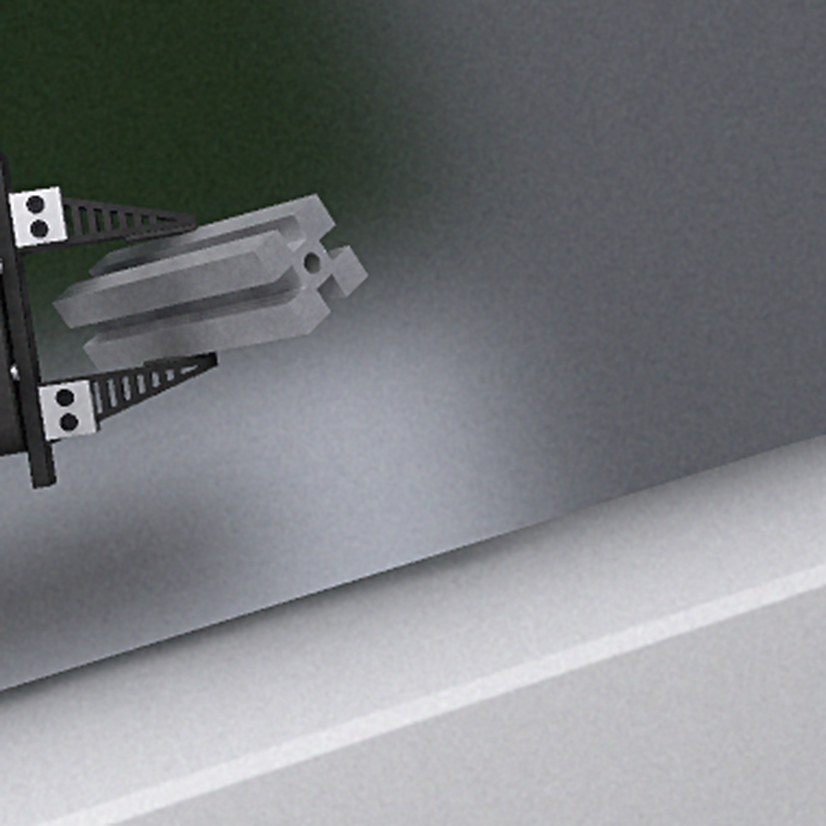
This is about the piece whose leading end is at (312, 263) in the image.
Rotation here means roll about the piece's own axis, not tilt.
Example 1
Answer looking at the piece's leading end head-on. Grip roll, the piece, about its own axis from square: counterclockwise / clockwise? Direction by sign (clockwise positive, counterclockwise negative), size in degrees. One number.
-30
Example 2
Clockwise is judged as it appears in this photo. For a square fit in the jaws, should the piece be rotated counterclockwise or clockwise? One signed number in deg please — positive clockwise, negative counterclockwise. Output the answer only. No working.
+30
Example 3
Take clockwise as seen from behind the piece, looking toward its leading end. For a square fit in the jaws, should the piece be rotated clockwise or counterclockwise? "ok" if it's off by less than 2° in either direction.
Counterclockwise
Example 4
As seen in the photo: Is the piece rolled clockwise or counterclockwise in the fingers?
Counterclockwise
